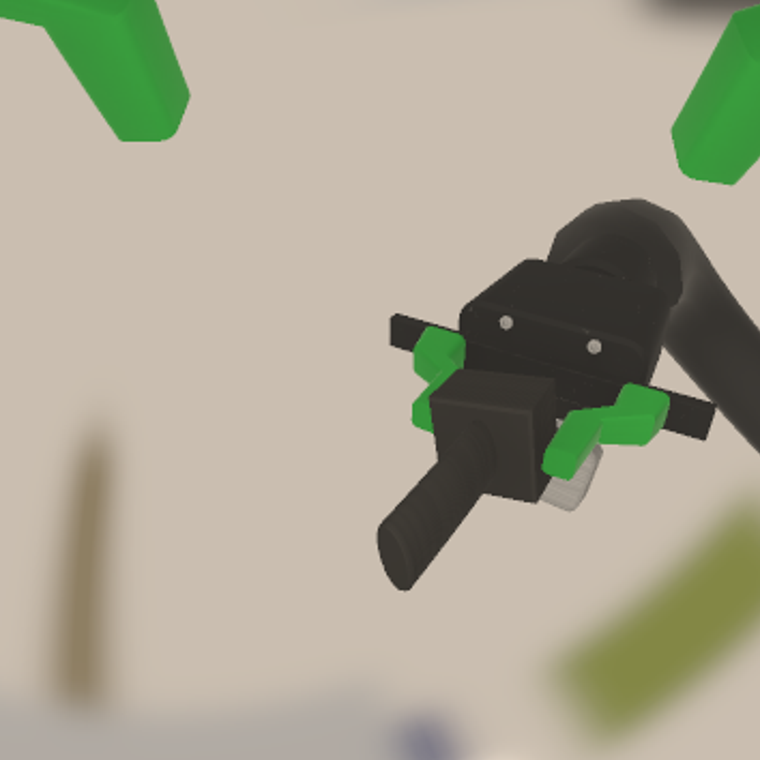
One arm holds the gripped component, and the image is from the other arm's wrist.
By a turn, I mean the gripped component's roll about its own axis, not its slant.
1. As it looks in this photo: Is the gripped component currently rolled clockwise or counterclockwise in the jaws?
Counterclockwise
